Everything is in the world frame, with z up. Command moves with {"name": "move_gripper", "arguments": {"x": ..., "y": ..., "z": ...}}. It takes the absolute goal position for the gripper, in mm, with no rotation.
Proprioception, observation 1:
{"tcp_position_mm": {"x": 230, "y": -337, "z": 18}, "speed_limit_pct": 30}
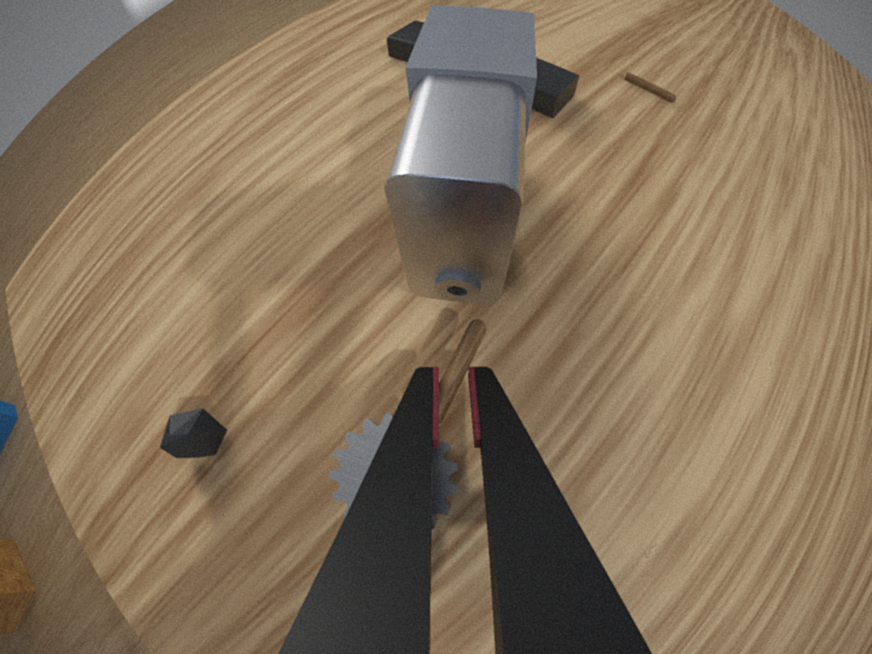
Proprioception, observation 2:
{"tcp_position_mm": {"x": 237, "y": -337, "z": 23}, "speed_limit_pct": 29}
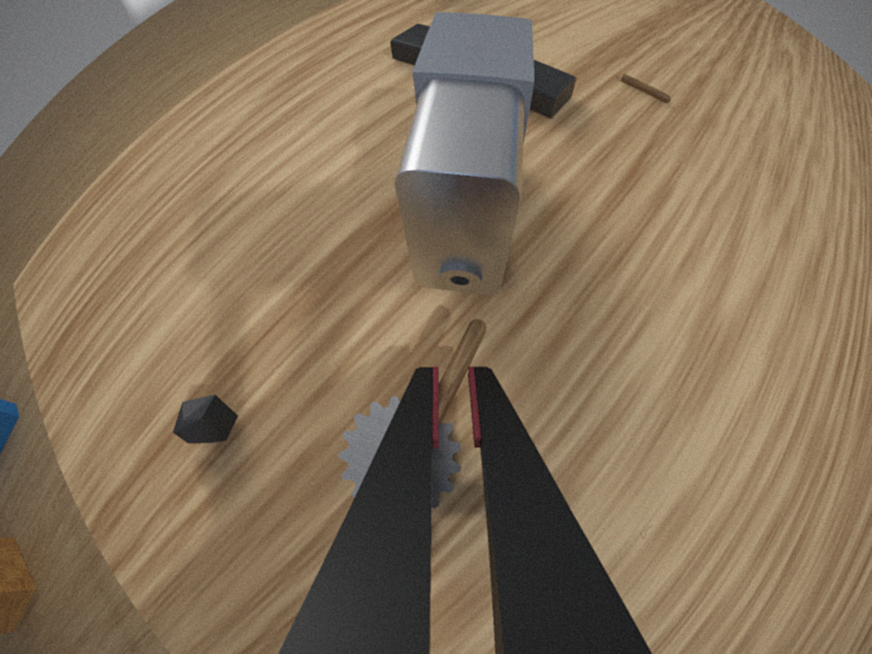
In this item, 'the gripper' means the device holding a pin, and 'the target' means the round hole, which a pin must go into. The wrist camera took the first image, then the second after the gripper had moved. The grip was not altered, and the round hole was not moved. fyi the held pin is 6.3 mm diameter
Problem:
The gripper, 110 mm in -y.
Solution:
{"name": "move_gripper", "arguments": {"x": 237, "y": -447, "z": 23}}
